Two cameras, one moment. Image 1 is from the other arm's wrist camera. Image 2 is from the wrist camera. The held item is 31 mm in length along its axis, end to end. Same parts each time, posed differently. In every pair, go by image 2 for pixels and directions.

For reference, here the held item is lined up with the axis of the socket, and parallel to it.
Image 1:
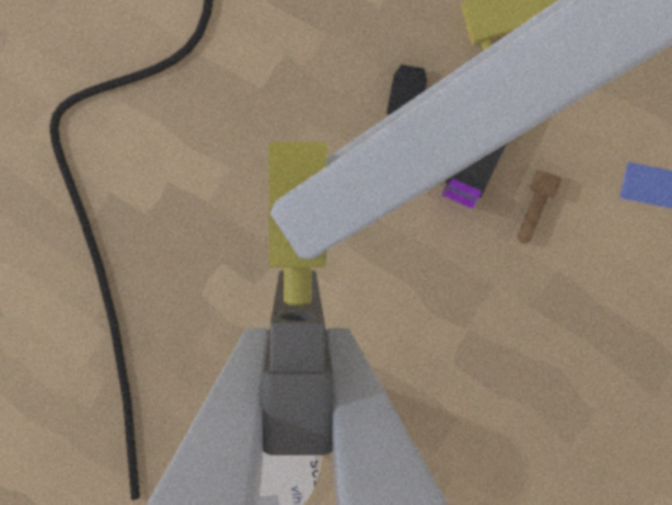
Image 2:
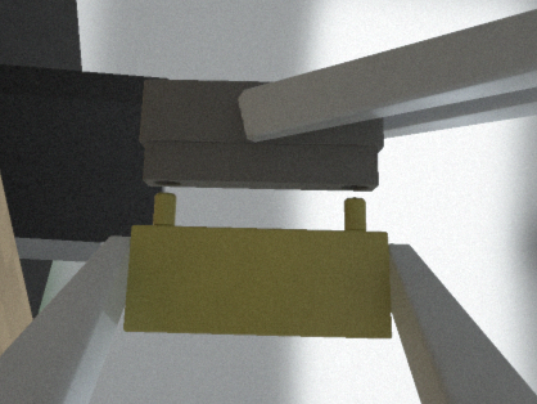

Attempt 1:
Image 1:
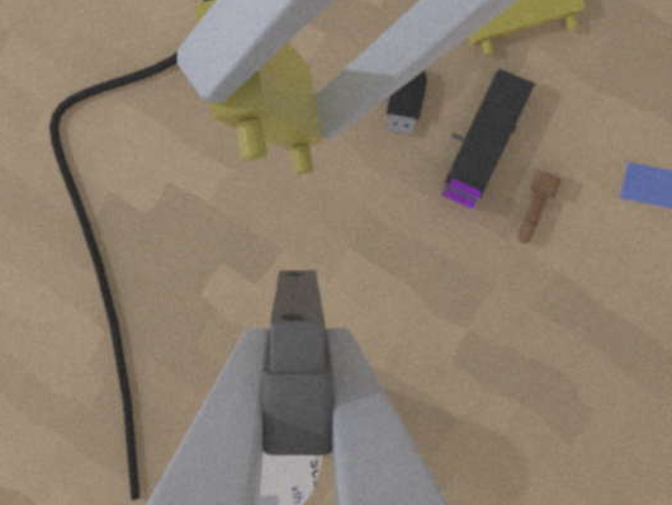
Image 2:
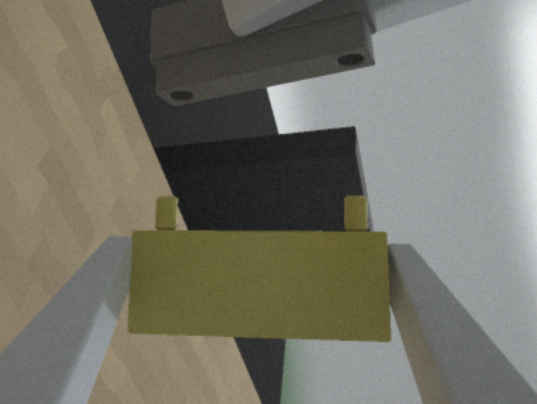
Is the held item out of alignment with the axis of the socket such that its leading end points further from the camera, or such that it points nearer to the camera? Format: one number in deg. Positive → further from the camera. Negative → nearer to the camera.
-11.2
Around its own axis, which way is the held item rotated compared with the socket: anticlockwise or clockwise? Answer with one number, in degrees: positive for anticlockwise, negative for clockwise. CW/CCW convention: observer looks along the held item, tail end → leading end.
-12.7
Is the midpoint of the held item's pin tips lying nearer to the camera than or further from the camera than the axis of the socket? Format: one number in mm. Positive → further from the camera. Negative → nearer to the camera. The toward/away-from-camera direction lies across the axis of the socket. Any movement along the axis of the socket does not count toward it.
4
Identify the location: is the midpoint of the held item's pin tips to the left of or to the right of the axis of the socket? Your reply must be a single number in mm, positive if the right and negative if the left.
-2
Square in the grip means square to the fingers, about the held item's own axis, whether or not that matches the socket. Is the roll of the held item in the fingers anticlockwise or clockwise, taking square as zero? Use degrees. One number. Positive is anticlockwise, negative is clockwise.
8.3
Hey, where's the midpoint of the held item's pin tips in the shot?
(258, 196)
